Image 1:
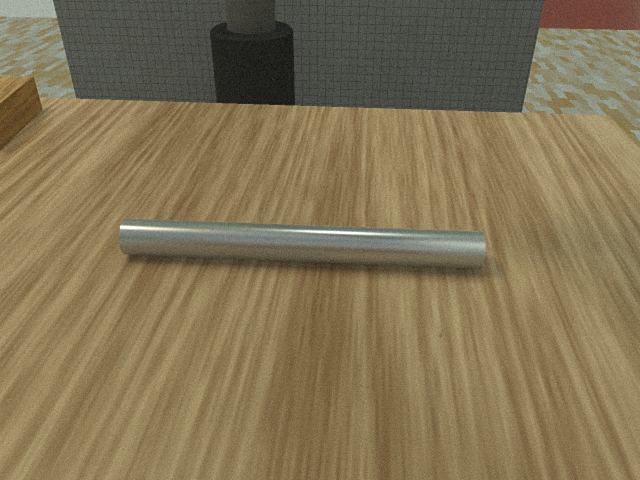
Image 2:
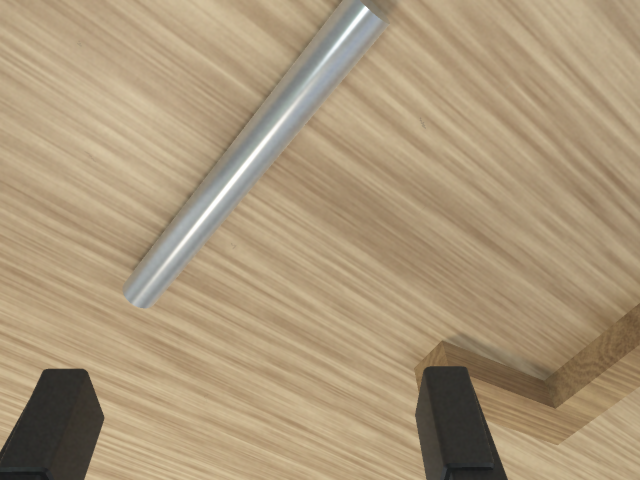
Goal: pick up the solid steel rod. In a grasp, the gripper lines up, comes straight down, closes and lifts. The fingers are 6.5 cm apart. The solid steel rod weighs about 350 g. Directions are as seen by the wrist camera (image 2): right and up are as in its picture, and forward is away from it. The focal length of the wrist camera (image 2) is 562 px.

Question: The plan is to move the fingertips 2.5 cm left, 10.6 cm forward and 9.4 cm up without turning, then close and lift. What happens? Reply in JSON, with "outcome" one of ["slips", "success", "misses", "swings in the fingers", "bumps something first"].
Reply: {"outcome": "bumps something first"}

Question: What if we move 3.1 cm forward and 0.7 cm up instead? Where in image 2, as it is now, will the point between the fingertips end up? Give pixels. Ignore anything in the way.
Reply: (271, 334)

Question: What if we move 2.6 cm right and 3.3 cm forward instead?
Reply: (373, 358)

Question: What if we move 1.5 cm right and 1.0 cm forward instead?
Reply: (334, 381)

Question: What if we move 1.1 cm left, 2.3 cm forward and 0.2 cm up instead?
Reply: (224, 360)
